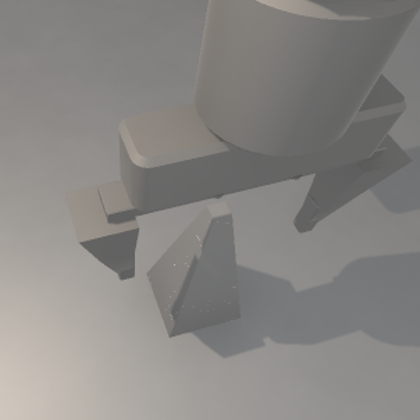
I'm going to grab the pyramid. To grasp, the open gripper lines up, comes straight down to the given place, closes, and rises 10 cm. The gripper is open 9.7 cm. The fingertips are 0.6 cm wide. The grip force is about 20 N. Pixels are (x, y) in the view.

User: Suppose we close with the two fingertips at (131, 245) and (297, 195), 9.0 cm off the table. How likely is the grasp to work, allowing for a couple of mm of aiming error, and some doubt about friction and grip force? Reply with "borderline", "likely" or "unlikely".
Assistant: likely
